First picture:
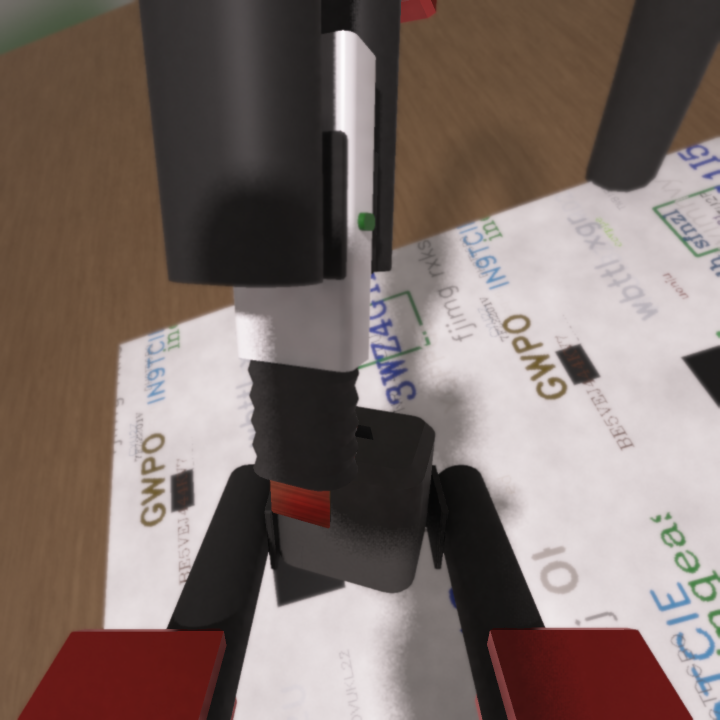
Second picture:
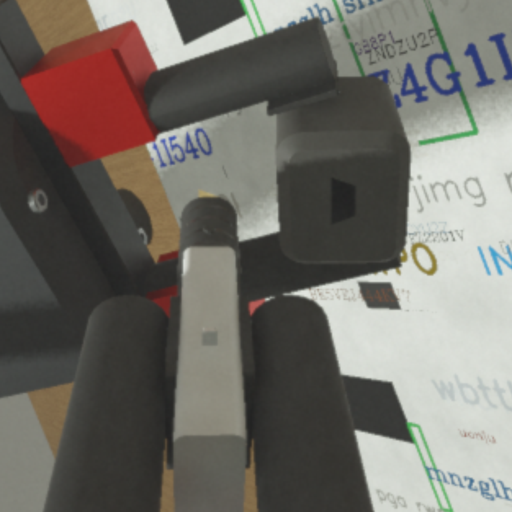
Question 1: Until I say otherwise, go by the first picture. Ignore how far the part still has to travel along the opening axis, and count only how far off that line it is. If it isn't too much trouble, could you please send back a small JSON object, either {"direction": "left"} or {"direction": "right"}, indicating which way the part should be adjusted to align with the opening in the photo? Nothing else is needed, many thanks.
{"direction": "right"}
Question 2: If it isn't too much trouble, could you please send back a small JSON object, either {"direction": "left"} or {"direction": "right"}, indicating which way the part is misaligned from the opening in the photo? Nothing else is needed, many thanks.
{"direction": "left"}
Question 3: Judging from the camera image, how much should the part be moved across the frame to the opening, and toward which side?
7.9 mm toward the right
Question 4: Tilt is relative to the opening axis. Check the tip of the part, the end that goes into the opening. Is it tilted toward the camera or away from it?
Toward the camera
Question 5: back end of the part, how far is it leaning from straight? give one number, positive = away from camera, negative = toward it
+6°
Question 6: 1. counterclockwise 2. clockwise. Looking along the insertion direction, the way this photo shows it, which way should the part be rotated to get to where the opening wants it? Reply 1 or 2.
1
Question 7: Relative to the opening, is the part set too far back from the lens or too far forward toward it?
Too far forward toward the lens, 24.4 mm.
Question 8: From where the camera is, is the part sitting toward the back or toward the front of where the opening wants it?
front
